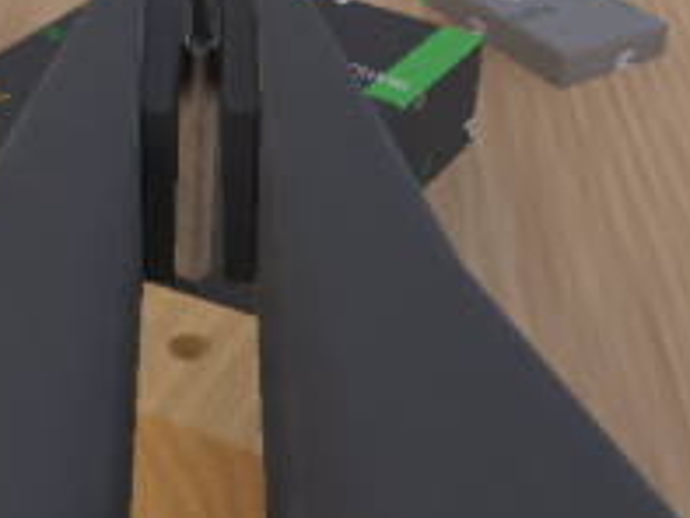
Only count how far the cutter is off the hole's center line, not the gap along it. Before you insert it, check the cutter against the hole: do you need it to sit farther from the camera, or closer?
Farther
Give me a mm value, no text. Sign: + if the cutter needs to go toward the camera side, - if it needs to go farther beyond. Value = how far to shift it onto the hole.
-2.4
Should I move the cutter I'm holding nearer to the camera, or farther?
I should move it farther.
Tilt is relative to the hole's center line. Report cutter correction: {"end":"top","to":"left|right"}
{"end":"top","to":"left"}
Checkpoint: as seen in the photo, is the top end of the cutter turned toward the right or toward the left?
right
